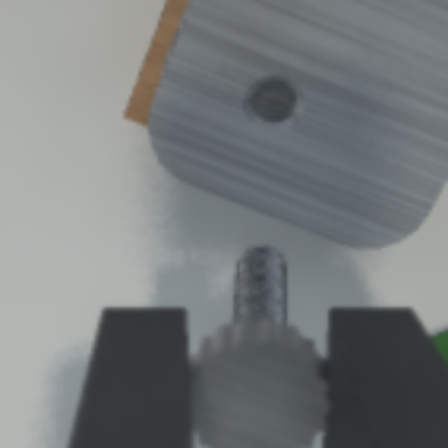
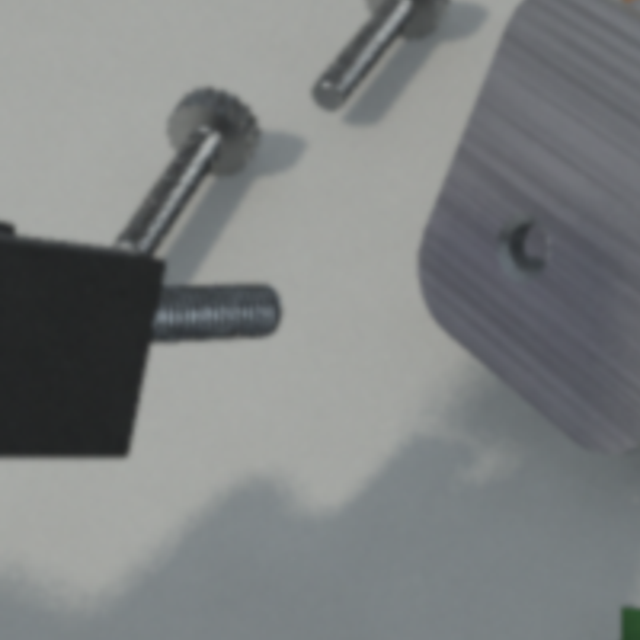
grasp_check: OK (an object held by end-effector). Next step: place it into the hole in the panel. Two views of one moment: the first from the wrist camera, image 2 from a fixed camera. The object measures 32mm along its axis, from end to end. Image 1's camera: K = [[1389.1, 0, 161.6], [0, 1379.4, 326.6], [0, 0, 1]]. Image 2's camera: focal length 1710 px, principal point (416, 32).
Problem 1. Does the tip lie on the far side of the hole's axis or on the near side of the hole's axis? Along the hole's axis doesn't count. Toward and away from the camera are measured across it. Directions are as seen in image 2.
Far side

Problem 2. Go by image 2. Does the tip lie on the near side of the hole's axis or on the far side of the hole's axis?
Far side
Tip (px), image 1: (261, 266)
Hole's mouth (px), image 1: (273, 104)
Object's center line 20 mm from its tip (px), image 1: (258, 345)
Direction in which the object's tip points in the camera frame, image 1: [0.08, -0.46, 0.89]
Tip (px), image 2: (266, 310)
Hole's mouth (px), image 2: (522, 247)
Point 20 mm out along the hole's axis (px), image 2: (409, 250)
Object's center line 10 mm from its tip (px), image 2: (192, 313)
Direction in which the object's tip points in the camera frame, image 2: [0.69, 0.08, 0.72]
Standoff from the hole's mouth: 40.5 mm
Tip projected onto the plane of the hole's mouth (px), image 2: (514, 296)
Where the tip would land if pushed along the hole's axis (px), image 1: (268, 145)
